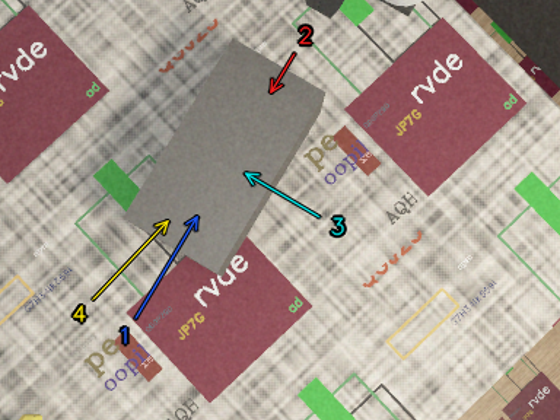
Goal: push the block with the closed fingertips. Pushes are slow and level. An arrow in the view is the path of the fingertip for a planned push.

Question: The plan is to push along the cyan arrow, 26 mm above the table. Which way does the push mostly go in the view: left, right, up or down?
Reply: left

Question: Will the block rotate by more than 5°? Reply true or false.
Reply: false
